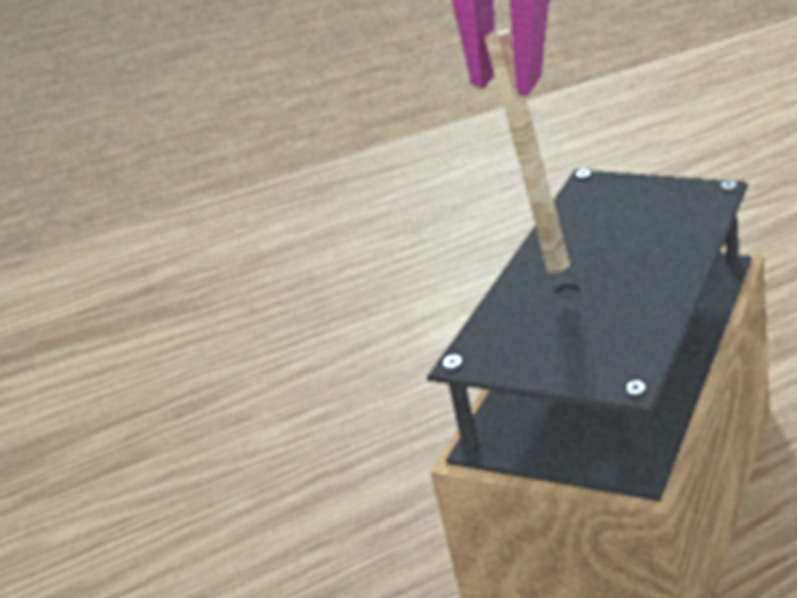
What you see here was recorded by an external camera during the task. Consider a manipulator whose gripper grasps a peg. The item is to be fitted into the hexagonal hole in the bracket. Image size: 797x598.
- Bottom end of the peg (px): [558, 266]
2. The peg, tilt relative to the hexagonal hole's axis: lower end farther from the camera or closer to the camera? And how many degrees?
Closer, 9°
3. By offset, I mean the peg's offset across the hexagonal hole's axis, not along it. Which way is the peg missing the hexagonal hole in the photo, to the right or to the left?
It's missing it to the left.
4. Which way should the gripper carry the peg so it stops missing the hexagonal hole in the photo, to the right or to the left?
It should carry it to the right.
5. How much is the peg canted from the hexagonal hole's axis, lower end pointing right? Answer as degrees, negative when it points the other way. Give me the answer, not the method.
6
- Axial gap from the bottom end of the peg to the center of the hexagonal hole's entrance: 9 mm
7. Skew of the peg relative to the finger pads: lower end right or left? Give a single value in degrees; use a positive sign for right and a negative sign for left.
17
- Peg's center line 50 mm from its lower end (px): [515, 105]
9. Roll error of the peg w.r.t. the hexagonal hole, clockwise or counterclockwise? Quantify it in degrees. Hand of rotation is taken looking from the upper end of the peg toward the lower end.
Unclear from this view: somewhere between 22° clockwise and 12° counterclockwise. I'd look again from closer, or from another side.
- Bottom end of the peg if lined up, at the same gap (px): [563, 265]
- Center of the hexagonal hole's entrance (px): [567, 290]
